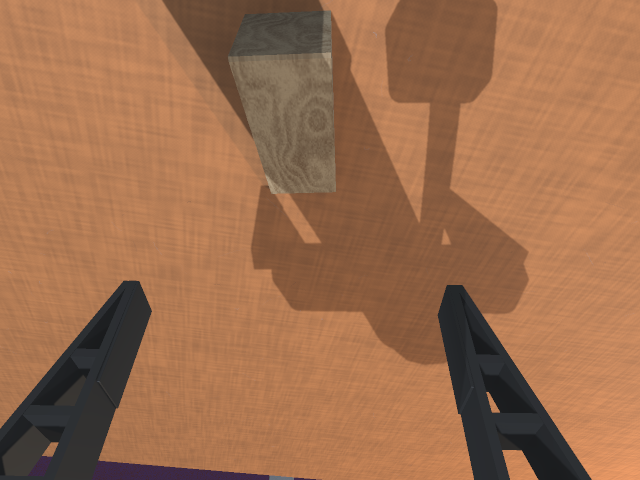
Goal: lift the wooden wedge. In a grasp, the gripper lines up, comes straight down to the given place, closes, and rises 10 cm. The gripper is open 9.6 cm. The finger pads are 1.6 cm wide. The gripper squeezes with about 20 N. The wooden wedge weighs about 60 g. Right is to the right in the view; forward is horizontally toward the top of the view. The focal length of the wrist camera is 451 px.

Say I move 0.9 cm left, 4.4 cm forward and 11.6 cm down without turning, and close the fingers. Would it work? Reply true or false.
true
